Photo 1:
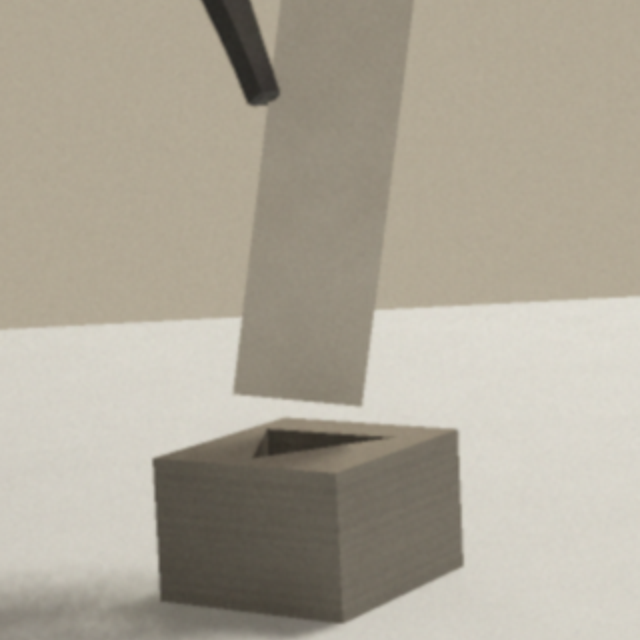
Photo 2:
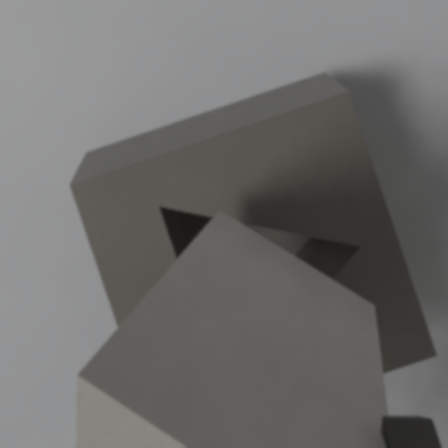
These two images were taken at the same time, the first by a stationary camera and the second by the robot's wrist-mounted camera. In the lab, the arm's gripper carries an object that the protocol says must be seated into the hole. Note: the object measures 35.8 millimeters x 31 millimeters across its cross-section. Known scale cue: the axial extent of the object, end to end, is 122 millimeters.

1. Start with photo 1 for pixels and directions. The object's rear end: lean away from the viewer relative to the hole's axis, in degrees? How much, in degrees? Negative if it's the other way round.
0

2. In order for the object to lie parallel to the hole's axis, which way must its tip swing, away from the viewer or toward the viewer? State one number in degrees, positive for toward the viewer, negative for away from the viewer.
0

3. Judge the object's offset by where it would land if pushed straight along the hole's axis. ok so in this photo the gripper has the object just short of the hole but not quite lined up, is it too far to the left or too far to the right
too far to the left

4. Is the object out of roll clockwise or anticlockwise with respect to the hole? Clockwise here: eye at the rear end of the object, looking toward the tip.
Clockwise

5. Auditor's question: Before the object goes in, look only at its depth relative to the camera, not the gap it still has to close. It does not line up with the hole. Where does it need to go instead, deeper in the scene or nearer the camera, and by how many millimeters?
Deeper in the scene, 2.7 mm

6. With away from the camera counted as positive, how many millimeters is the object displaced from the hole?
-2.7 mm
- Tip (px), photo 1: (293, 394)
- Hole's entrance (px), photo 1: (305, 441)
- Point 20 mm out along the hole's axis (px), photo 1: (301, 370)
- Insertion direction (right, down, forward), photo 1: [0.04, 0.99, 0.10]
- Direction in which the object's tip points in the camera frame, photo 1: [-0.13, 0.99, 0.08]
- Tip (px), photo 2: (270, 301)
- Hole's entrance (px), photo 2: (248, 284)
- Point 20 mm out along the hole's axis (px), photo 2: (253, 314)
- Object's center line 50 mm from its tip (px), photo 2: (249, 368)
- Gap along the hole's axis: 13.8 mm
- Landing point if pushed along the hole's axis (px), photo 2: (265, 281)
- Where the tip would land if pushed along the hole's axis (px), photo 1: (295, 443)

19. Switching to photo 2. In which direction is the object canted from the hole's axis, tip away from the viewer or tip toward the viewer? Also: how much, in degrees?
Away, 7°

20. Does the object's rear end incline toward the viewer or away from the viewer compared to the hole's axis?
Toward
